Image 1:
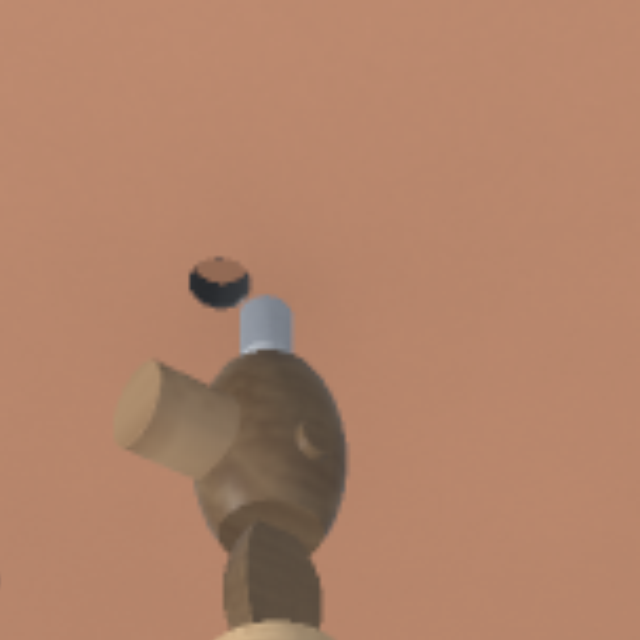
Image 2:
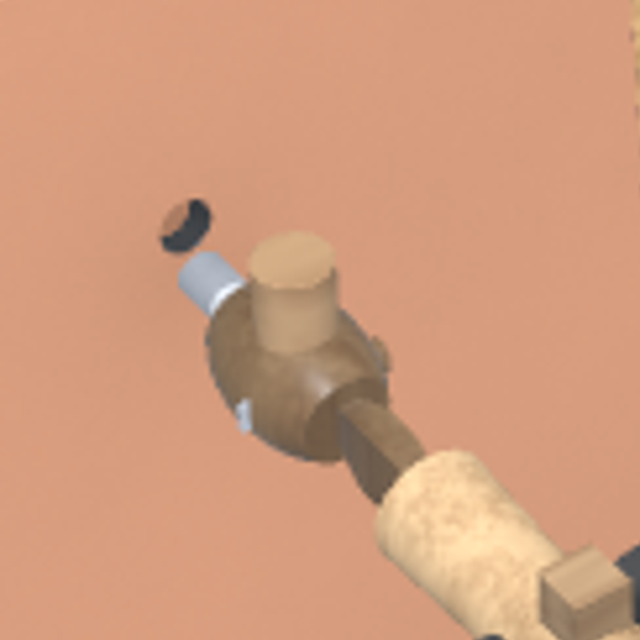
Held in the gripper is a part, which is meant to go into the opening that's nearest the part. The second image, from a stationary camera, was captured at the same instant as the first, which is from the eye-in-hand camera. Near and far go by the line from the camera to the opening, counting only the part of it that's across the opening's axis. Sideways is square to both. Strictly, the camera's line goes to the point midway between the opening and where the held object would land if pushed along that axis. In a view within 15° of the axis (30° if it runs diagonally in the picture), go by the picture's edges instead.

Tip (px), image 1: (265, 314)
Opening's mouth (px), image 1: (220, 283)
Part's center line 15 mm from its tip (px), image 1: (269, 468)
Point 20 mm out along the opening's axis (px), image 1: (211, 473)
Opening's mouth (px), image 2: (185, 226)
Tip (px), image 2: (200, 272)
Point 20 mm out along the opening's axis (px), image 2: (336, 343)
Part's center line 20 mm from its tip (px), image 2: (339, 413)
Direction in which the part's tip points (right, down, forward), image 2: [-0.61, -0.49, 0.62]
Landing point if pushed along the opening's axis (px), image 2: (194, 267)
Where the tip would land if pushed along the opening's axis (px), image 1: (265, 307)

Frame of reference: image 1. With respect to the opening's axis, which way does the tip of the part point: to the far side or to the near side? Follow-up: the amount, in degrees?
Near side, 5°

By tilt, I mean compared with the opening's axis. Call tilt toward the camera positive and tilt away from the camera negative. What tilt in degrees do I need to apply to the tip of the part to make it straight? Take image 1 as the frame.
-5°

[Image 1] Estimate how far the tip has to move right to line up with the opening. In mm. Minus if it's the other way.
-3.6

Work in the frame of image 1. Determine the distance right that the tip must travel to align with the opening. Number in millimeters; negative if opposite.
-3.6

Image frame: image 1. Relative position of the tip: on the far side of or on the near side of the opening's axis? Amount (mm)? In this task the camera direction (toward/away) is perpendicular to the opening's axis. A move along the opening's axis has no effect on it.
Far side, 2.0 mm

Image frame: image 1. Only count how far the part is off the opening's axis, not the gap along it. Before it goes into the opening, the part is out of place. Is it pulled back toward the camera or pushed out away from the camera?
Pushed out
